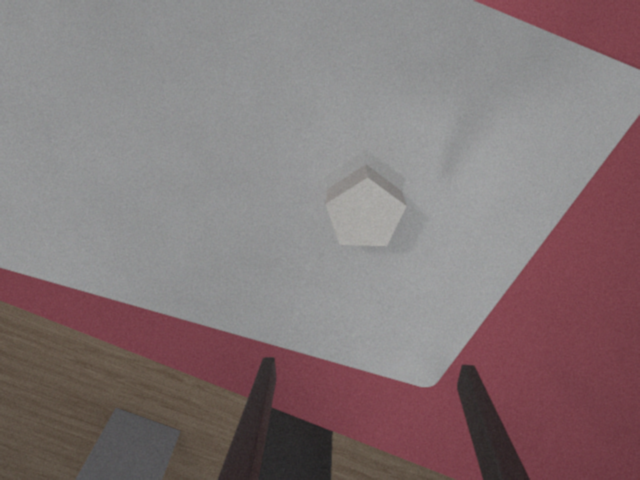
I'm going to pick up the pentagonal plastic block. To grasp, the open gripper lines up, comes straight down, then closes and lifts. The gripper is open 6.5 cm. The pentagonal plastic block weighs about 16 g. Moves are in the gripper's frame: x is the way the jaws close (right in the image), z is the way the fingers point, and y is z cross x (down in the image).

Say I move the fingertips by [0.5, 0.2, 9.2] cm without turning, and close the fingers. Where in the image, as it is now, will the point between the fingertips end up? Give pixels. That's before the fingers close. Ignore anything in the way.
[368, 243]

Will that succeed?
No

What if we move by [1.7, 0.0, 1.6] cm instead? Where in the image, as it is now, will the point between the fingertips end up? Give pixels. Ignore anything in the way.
[408, 339]

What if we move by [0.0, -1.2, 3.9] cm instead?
[363, 278]

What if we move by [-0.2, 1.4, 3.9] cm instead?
[356, 324]

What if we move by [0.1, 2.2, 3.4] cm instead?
[363, 345]
